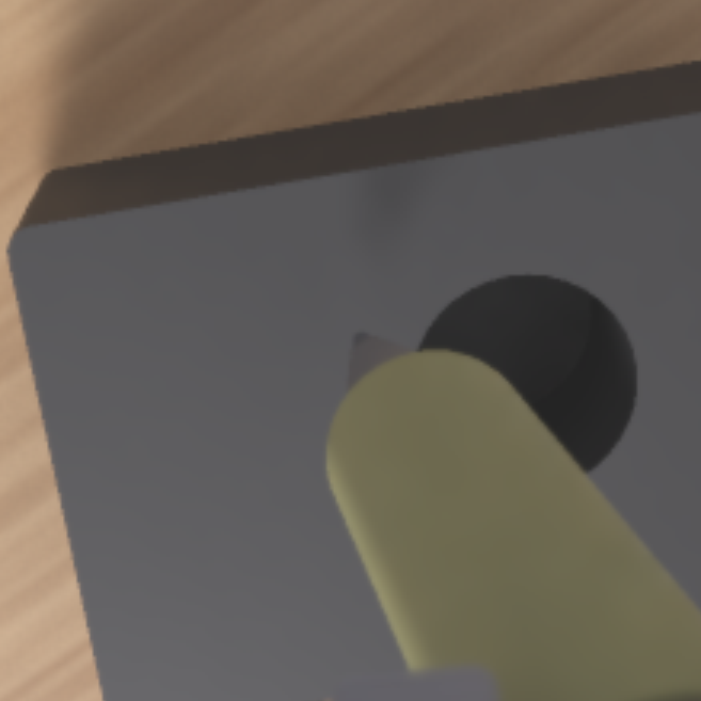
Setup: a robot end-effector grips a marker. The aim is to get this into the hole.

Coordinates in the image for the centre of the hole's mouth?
(524, 386)
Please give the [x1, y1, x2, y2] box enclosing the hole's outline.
[410, 274, 637, 494]
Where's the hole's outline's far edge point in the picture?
(559, 487)
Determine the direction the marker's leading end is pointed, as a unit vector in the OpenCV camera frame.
[-0.18, -0.23, 0.96]
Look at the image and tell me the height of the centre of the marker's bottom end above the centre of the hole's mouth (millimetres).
7 mm
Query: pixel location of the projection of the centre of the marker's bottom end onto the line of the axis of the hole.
(533, 405)
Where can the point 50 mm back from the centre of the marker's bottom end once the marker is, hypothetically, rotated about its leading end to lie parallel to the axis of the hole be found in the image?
(399, 516)
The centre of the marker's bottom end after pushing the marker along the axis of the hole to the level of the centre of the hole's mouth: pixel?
(357, 323)
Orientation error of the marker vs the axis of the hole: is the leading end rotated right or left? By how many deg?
Left, 5°
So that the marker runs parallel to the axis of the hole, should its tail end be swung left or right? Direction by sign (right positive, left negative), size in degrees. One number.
-5
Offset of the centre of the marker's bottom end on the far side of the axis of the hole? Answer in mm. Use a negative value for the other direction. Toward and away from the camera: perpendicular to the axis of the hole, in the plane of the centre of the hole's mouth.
-12
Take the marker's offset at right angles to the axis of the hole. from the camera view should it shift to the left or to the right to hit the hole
to the right
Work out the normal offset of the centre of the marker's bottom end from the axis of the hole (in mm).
19 mm
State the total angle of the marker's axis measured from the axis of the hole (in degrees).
5°
